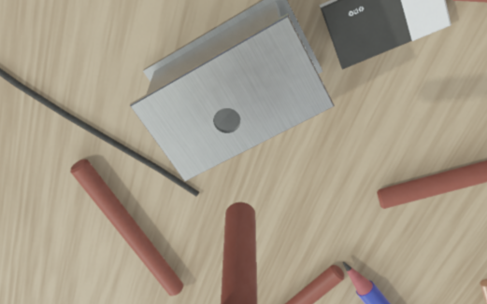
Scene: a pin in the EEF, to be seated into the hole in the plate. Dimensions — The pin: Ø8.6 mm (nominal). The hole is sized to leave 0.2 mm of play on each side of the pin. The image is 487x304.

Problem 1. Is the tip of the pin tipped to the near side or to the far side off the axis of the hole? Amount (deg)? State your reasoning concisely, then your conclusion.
If it were straight, the pin would be seen about 35° from end-on
It's seen about 35° from end-on
Its tail end leans 35 - 35 = 0°
Answer: 0°
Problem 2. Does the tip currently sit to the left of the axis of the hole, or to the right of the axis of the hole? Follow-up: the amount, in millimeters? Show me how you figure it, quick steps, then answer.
Tip at [240, 212], hole at [227, 120]
Gap along the axis ≈ 35.2 mm
Pushed straight in, it lands at [240, 152]
Its miss has a component of 13.7 px right
Scale that way ≈ 3.06 px/mm
Offset = 13.7 / 3.06 = 4.5 mm
Answer: right, 4.5 mm
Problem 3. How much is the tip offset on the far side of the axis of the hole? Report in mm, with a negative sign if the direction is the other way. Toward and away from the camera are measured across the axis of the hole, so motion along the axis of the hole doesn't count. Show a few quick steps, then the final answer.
Tip at [240, 212], hole at [227, 120]
Gap along the axis ≈ 35.2 mm
Pushed straight in, it lands at [240, 152]
Its miss has a component of 31.7 px to the far side
Scale that way ≈ 2.75 px/mm
Offset = 31.7 / 2.75 = 11.5 mm
Answer: +11.5
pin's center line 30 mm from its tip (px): [239, 285]
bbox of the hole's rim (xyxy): [213, 108, 240, 133]
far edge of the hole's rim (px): [226, 133]
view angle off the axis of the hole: 25°
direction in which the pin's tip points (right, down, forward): [0.03, -0.58, 0.82]
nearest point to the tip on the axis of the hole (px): [224, 177]
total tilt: 1°
